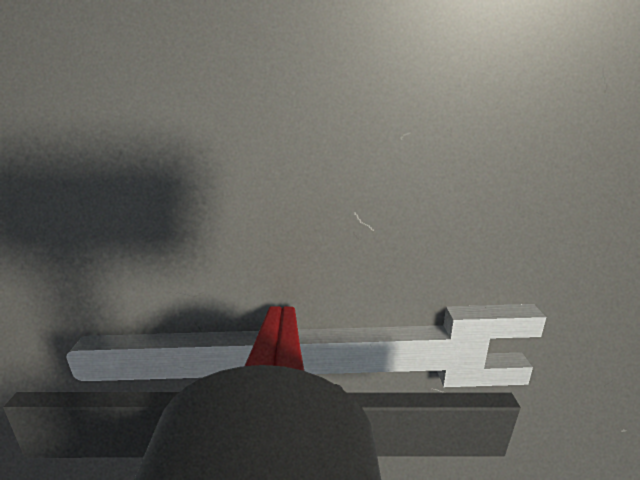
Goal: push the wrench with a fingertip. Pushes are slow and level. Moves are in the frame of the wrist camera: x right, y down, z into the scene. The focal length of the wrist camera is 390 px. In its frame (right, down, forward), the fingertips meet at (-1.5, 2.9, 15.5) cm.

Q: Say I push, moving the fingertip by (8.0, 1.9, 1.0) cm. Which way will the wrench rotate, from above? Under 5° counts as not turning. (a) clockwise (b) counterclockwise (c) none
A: a

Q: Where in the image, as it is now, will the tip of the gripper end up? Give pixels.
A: (471, 350)

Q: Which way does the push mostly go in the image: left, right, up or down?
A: right

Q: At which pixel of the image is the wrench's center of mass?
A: (326, 351)

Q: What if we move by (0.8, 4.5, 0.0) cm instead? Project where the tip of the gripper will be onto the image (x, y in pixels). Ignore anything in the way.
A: (301, 424)
